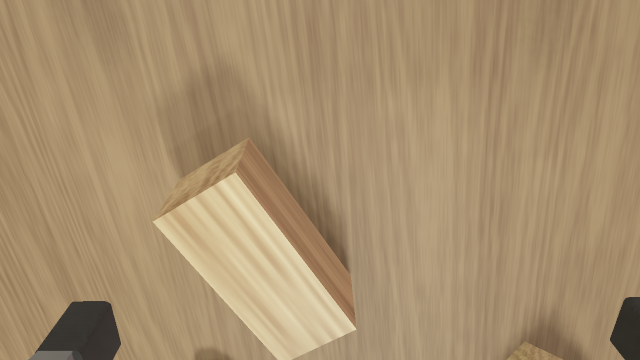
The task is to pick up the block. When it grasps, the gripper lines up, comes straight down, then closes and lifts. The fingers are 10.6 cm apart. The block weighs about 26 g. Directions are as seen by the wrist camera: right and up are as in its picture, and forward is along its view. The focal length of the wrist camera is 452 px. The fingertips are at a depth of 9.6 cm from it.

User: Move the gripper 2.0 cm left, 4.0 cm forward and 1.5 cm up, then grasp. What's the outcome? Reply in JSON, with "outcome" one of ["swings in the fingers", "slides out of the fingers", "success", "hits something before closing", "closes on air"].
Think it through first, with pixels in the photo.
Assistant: Open fingertips: [110, 232] and [461, 229]
Their height above the table: 1.3 cm
Way in: clear.
The fingers overlap it by 1.3 cm from their tips.
Width at the pads: 3.2 cm
Once gripped, the pads press on it about 10° from head-on.
Weight: about 26 g
Center of mass: [265, 252], 0.8 cm horizontally from the middle of where it's gripped
The pads can hold that.
Answer: {"outcome": "success"}

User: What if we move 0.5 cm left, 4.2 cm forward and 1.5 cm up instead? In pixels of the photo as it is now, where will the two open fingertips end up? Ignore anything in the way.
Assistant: [163, 230] and [509, 227]

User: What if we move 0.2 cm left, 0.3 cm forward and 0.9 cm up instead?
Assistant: [115, 279] and [600, 275]
